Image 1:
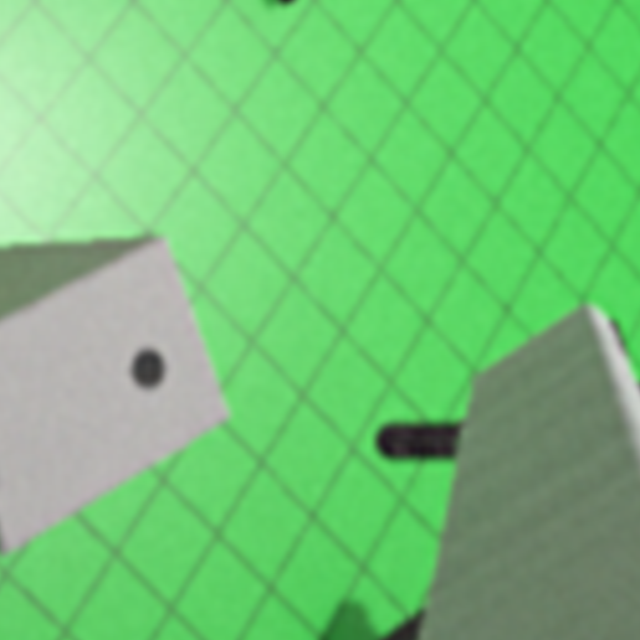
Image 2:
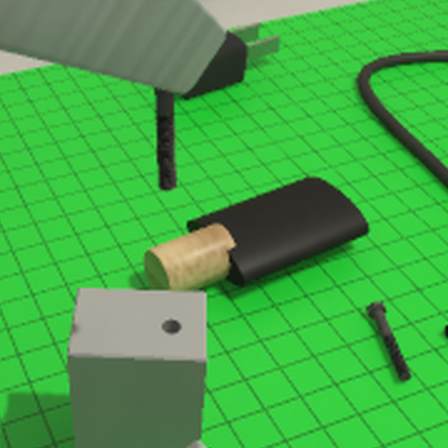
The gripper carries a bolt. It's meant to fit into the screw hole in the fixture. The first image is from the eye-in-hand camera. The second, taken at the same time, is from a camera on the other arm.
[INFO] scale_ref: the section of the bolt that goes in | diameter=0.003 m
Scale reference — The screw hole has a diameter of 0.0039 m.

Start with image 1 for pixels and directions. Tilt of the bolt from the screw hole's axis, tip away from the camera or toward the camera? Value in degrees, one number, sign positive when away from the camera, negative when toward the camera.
5

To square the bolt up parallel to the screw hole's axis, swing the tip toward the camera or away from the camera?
Toward
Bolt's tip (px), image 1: (388, 441)
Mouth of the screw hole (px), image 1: (148, 368)
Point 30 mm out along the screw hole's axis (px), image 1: (332, 377)
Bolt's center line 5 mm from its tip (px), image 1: (423, 440)
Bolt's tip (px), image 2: (167, 186)
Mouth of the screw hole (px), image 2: (171, 326)
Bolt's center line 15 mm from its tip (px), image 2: (164, 99)
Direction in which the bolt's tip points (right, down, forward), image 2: [0.05, 0.79, 0.61]
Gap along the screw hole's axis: 36.7 mm
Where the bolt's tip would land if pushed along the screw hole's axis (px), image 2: (163, 342)
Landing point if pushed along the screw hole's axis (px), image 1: (152, 419)

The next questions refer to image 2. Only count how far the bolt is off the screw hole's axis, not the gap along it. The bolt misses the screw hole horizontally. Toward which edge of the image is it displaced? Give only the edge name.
left

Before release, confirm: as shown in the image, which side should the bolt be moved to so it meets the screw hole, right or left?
Right
